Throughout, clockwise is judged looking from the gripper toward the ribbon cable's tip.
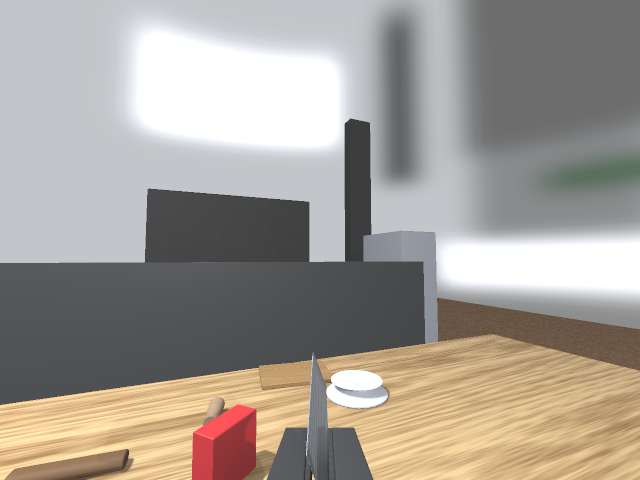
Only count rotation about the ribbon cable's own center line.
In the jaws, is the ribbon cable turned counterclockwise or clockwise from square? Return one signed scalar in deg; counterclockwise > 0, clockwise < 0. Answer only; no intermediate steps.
21
